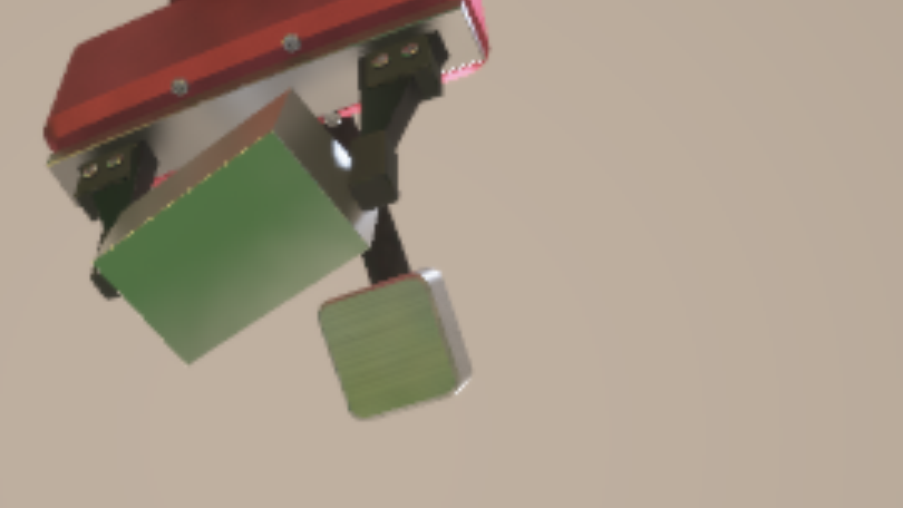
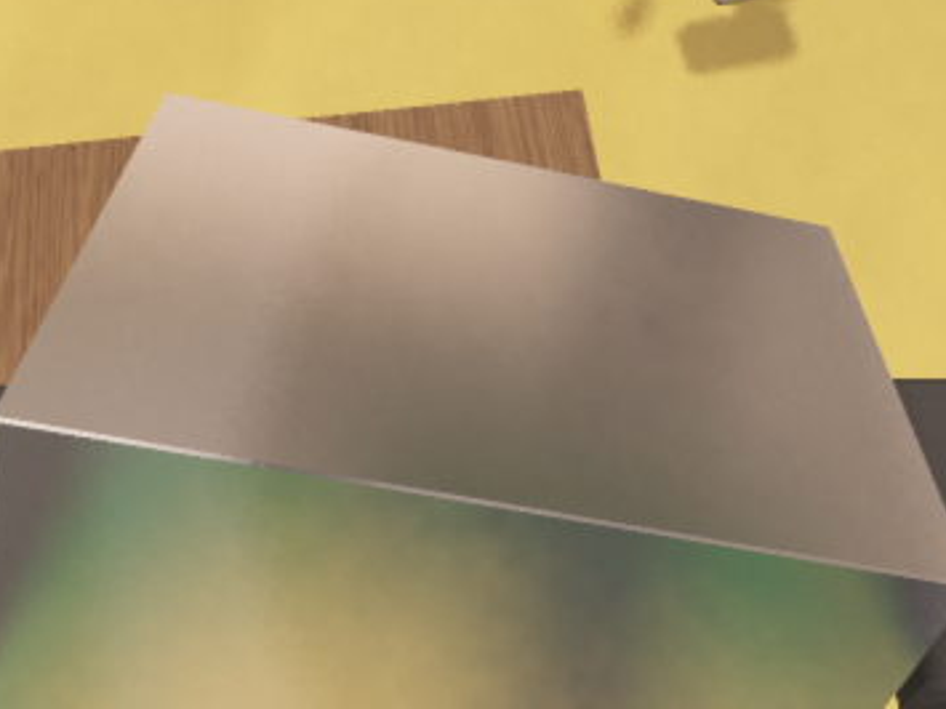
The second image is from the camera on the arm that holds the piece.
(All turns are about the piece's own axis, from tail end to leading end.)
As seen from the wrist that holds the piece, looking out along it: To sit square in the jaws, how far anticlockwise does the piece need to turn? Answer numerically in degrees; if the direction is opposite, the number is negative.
15
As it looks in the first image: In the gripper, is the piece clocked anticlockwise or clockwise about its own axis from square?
Anticlockwise
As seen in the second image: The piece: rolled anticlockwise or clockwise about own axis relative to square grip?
Clockwise
